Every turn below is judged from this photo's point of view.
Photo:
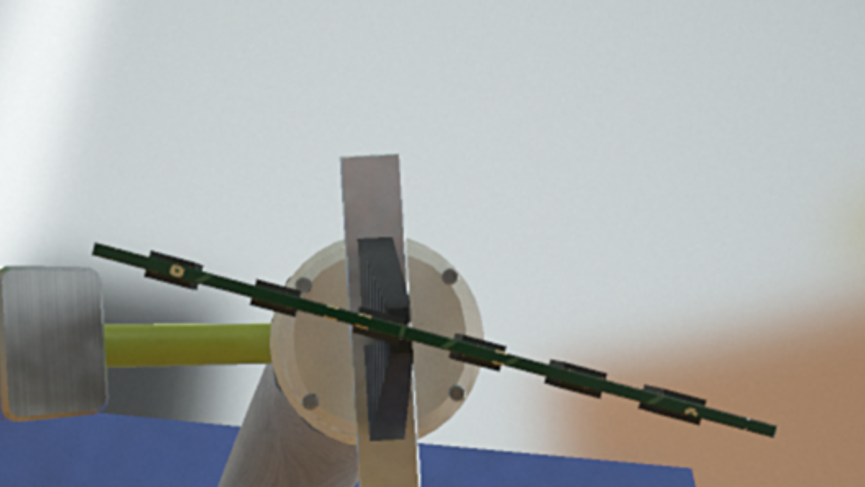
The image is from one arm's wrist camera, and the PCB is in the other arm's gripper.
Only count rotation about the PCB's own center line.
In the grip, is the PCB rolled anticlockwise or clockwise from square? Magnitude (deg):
18° clockwise
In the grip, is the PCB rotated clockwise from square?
yes
